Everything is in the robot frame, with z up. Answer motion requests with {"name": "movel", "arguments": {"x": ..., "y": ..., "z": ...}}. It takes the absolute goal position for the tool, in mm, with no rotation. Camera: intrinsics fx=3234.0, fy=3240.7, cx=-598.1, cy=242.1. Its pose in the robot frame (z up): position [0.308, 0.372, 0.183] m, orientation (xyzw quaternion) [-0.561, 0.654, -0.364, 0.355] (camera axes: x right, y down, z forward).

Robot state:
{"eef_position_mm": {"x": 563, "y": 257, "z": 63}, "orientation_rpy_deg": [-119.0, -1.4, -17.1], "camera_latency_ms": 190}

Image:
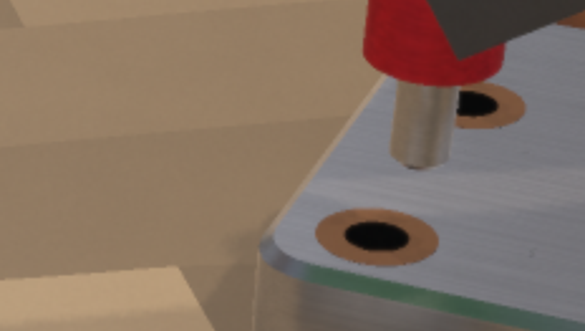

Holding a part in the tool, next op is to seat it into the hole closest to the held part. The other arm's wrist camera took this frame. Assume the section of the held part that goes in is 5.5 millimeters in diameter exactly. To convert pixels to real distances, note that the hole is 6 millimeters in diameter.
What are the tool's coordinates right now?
{"x": 563, "y": 257, "z": 63}
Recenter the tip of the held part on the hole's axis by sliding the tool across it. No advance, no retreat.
{"name": "movel", "arguments": {"x": 567, "y": 259, "z": 63}}
